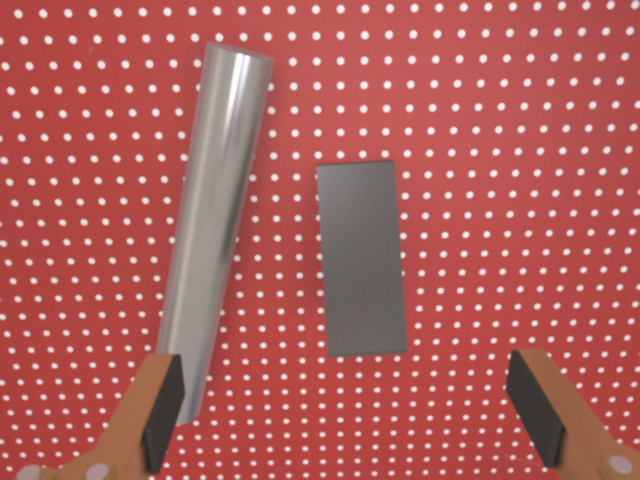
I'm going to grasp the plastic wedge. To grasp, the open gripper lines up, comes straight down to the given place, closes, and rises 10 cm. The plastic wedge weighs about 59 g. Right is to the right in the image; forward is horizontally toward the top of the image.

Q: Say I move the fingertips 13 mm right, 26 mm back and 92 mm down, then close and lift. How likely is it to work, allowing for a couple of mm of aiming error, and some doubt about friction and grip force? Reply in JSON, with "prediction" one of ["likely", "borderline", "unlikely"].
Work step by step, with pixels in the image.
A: Open fingertips: (255, 301) and (463, 298)
Their height above the table: 15 mm
Way in: clear.
The fingers overlap it by 25 mm from their tips.
Width at the pads: 36 mm
Once gripped, the pads press on it head-on.
Weight: about 59 g
Center of mass: (360, 273), 15 mm horizontally from the middle of where it's gripped
The pads can hold that.
Answer: {"prediction": "likely"}
